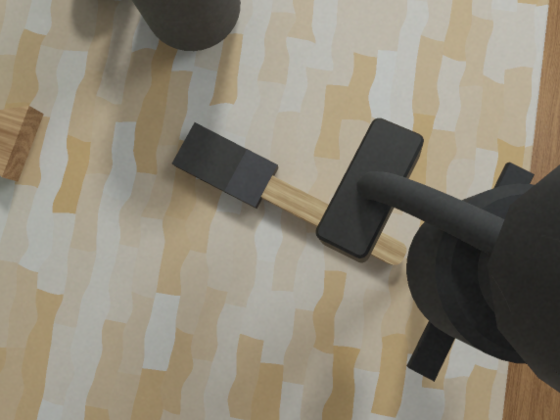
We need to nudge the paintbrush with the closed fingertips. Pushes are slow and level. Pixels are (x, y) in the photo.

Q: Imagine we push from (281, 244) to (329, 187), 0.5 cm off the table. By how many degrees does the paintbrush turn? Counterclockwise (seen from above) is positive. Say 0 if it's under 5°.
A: 21
